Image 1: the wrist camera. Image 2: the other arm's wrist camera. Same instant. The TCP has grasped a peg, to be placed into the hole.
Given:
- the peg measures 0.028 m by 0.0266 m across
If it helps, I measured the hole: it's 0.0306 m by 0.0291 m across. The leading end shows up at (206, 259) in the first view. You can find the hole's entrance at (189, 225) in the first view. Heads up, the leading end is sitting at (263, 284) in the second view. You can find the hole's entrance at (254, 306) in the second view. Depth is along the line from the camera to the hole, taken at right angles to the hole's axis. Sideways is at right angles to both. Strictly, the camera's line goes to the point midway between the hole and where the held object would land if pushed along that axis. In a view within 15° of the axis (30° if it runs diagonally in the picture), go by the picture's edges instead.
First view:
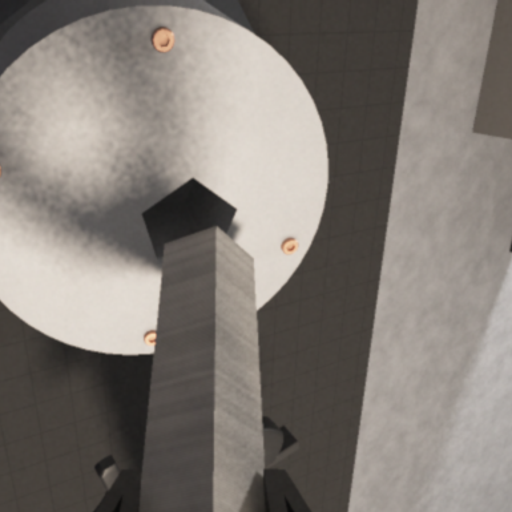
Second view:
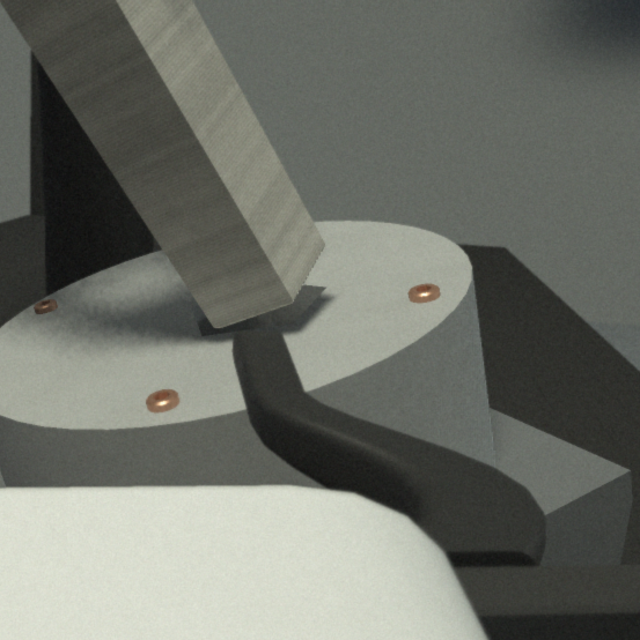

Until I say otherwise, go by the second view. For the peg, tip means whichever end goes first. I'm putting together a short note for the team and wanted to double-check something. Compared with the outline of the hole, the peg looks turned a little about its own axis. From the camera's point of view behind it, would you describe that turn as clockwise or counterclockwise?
Clockwise
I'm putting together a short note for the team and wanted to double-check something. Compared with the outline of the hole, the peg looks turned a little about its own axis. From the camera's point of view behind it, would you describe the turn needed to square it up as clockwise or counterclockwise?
Counterclockwise
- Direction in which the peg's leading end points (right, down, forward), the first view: [0.02, -0.75, 0.66]
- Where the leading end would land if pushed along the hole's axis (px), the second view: (270, 317)
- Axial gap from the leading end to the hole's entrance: 7.4 mm
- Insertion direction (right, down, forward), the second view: [0.24, 0.90, 0.36]
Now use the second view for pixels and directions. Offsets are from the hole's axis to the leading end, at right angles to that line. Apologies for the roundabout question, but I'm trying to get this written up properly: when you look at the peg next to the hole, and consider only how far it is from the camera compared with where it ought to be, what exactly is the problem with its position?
It's too close to the camera
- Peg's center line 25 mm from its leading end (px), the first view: (205, 318)
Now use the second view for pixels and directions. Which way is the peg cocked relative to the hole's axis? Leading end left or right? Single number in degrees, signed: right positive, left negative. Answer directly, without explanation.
17
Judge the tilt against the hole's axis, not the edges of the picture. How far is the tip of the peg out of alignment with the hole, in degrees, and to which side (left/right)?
17 degrees, right
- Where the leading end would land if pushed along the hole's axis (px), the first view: (200, 247)
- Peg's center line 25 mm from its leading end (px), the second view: (203, 184)
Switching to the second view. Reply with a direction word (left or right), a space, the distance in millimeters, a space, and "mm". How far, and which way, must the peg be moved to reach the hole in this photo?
left 2.7 mm
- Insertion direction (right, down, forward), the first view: [-0.25, -0.59, 0.77]
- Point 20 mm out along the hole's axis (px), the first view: (205, 258)
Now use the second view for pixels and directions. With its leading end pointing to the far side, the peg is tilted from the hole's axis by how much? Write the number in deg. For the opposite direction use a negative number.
10
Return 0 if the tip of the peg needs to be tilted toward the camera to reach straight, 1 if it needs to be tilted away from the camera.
0
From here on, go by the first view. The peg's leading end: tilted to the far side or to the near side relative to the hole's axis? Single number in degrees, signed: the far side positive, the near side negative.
-5
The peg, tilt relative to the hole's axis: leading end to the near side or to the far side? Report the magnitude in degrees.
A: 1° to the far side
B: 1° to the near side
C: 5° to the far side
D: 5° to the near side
D
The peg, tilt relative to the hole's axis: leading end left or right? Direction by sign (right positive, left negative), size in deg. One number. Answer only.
19
